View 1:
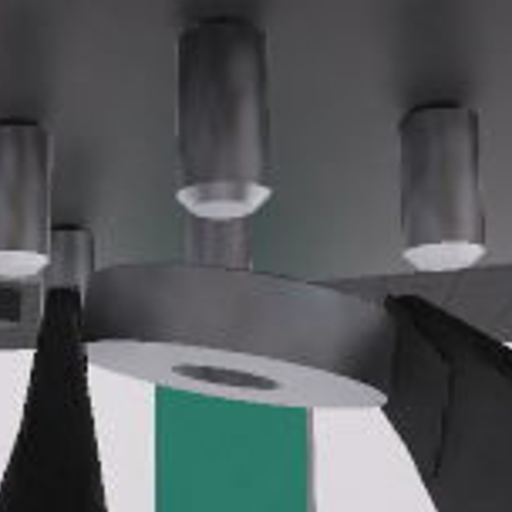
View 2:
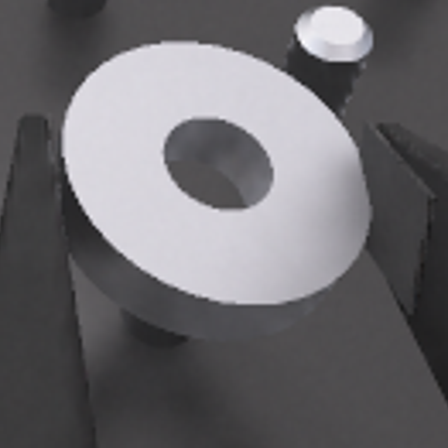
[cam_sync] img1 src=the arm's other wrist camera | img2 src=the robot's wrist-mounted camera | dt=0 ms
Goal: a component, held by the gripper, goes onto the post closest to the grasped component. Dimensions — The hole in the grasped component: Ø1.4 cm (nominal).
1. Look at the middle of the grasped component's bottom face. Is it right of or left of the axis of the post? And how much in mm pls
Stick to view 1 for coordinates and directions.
right, 1.6 mm

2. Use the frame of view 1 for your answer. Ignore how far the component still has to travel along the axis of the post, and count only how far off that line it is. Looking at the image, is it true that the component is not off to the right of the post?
No

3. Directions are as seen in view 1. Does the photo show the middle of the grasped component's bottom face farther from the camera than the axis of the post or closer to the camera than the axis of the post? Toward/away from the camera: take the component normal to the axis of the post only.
closer

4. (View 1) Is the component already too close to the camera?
Yes

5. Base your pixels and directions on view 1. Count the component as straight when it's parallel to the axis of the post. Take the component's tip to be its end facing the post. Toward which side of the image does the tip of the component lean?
Right

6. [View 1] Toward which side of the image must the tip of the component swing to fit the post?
Left

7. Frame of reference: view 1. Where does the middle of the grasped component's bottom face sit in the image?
(236, 305)

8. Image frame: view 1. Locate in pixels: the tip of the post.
(223, 209)

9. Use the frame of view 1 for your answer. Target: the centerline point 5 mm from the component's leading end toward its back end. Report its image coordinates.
(230, 343)

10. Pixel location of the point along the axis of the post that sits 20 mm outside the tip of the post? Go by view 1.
(224, 358)

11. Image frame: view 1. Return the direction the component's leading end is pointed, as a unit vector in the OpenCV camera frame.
[0.19, -0.97, 0.18]

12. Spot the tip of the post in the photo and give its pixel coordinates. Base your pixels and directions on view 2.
(182, 232)

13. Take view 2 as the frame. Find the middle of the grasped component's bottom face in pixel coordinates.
(194, 204)

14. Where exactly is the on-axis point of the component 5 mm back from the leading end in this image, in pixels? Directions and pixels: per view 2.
(206, 182)

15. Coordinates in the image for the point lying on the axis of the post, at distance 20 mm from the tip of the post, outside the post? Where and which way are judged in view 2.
(205, 148)

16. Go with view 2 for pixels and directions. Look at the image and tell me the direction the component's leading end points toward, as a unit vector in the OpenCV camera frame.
[-0.16, 0.60, 0.78]

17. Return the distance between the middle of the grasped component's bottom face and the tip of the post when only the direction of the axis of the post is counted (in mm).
13.7 mm

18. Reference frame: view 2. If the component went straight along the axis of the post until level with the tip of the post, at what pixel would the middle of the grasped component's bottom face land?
(179, 258)

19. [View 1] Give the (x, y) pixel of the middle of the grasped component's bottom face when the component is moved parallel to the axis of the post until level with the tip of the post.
(235, 200)
